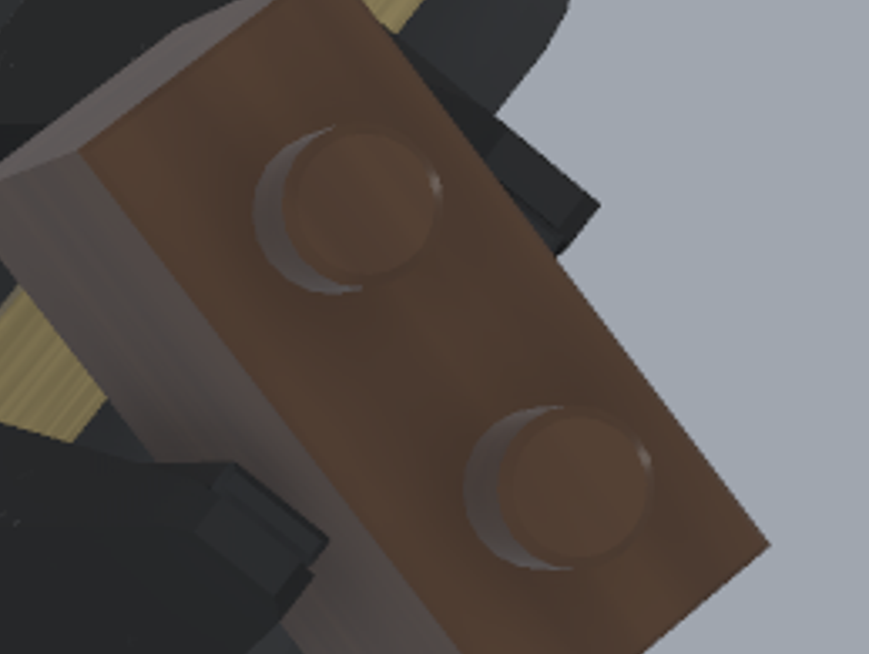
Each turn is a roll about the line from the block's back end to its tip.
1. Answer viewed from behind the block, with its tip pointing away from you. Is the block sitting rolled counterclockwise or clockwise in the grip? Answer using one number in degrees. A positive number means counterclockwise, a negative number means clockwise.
+14
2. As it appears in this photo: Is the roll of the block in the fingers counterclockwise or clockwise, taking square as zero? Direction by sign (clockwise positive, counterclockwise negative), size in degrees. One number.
+14
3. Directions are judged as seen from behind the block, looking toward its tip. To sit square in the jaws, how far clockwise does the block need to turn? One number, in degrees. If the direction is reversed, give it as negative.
+14
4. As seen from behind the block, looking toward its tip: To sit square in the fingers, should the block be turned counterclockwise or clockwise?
Clockwise
